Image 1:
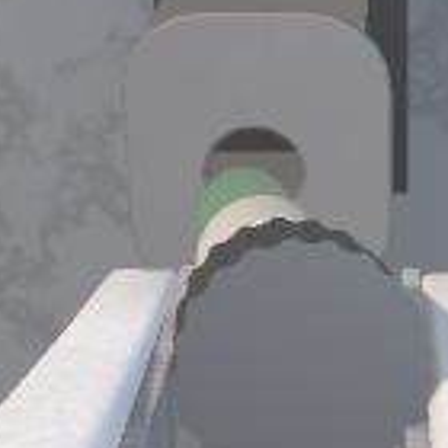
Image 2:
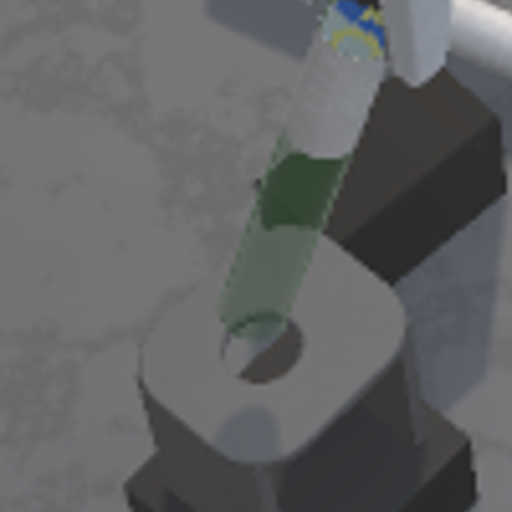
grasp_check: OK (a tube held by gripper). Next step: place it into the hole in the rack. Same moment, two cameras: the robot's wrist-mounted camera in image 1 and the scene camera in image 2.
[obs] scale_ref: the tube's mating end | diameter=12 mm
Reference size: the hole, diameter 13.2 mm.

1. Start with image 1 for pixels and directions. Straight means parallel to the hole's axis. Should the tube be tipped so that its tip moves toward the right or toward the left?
Its tip should move toward the right.
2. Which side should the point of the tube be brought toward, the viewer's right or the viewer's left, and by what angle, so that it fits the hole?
The viewer's right, 3°
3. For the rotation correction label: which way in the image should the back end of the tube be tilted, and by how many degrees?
Left, 3°
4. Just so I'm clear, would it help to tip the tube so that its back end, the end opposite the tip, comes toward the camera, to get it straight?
No
